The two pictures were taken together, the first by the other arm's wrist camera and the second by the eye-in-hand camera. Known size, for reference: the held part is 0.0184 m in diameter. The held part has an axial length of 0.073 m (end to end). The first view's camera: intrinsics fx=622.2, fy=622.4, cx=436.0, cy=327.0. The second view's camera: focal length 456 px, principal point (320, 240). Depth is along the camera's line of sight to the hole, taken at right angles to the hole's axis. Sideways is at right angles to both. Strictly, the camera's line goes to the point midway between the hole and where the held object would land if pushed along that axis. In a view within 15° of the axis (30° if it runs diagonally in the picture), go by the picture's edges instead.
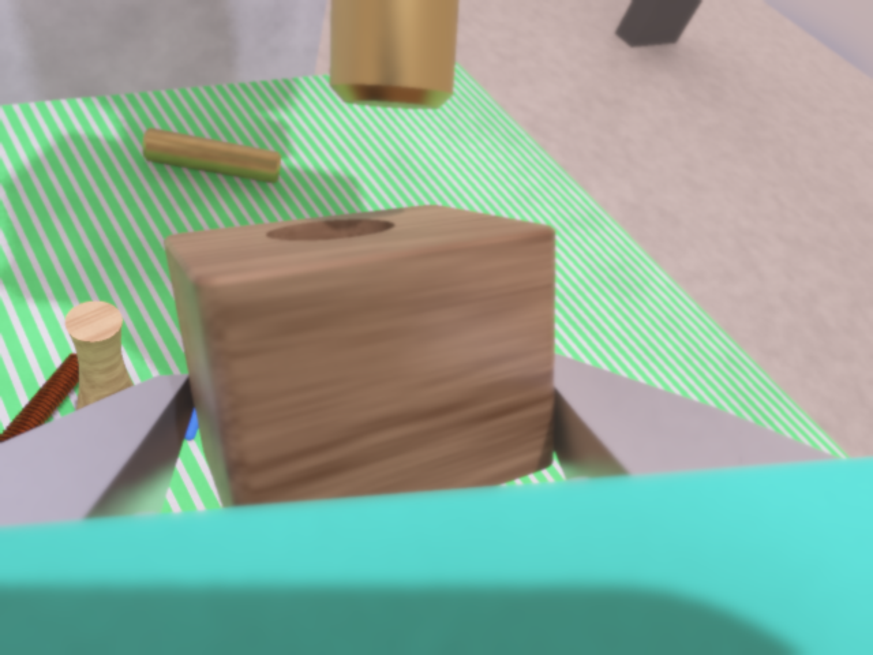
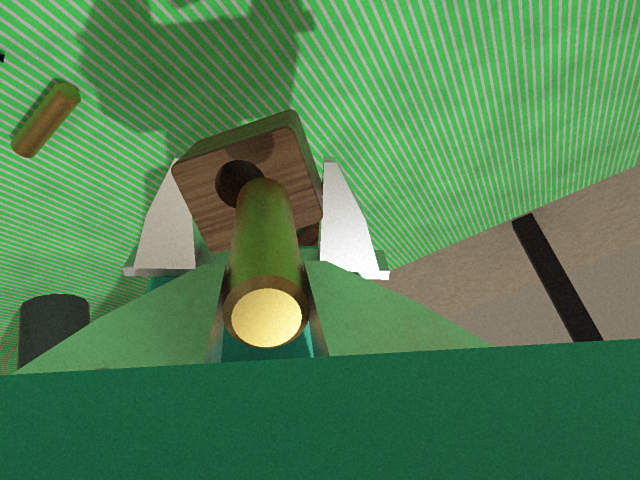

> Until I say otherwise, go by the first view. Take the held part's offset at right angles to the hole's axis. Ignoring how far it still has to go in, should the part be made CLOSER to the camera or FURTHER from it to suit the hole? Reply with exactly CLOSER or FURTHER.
CLOSER
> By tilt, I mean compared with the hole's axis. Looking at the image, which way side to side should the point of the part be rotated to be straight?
Right
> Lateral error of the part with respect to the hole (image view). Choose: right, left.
Right
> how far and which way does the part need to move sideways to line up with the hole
10.7 mm left
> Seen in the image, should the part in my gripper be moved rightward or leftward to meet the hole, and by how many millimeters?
Leftward, 10.7 mm
